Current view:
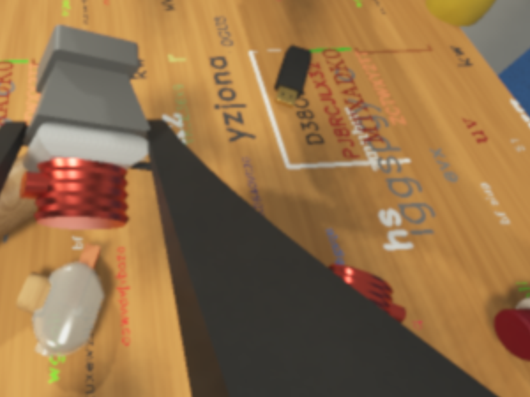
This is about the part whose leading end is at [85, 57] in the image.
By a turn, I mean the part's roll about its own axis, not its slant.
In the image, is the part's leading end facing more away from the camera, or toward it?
Away
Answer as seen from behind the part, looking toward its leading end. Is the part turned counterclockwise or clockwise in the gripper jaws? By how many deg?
22.1° clockwise
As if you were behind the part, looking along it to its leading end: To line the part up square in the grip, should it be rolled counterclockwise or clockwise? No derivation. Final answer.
Counterclockwise
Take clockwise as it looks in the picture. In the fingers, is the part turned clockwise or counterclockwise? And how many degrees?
22.1° clockwise
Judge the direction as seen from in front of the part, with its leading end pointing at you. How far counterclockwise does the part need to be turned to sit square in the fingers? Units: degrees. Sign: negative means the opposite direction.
-22.1
